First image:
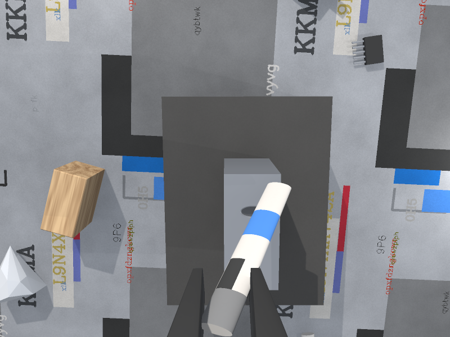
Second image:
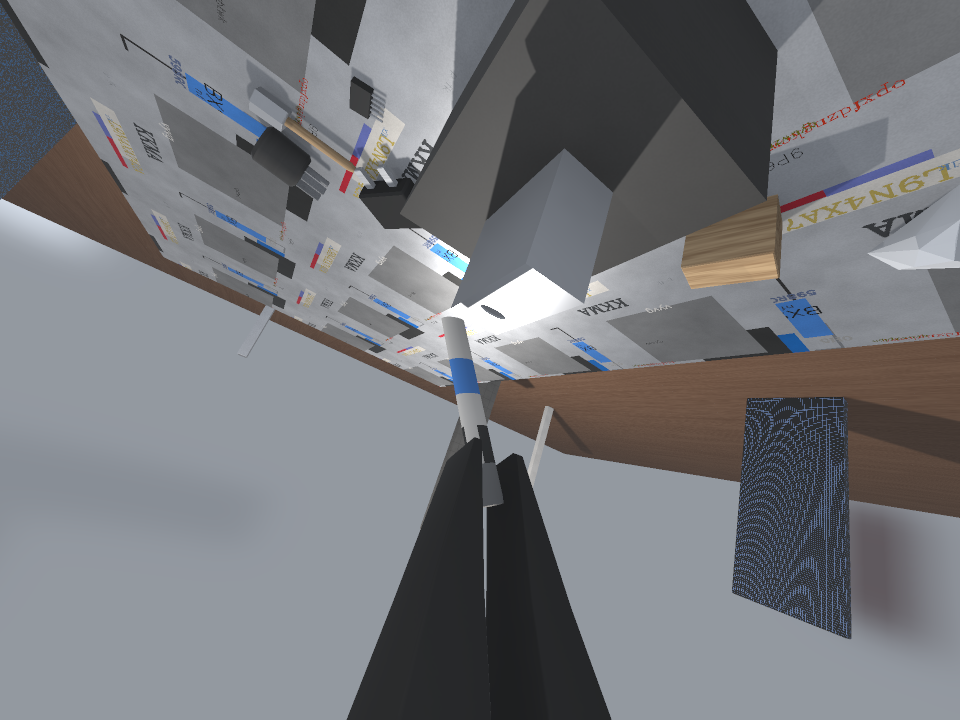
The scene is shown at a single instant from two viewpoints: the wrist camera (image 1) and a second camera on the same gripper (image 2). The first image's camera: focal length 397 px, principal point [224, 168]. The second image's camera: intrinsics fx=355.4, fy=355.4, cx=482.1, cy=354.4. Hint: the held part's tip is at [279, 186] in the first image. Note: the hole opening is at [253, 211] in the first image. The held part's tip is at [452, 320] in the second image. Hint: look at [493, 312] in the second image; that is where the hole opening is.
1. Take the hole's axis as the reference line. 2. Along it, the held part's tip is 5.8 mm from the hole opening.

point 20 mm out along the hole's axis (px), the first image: [257, 226]
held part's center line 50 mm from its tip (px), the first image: [239, 275]
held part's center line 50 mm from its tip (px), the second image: [477, 441]
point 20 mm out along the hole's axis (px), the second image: [476, 358]
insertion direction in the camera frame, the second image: [0.31, -0.89, 0.32]
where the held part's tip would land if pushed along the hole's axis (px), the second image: [457, 307]
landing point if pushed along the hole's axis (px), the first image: [277, 183]
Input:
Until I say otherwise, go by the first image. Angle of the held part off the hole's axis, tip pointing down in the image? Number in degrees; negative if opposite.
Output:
-22
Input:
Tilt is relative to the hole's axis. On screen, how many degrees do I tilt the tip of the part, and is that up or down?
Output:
22°, down
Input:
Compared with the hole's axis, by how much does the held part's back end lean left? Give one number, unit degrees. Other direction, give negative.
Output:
21
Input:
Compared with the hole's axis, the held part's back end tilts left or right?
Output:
left
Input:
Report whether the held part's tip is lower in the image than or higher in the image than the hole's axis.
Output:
higher
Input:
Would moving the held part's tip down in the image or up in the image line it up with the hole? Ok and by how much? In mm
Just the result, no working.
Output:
down, 12.3 mm
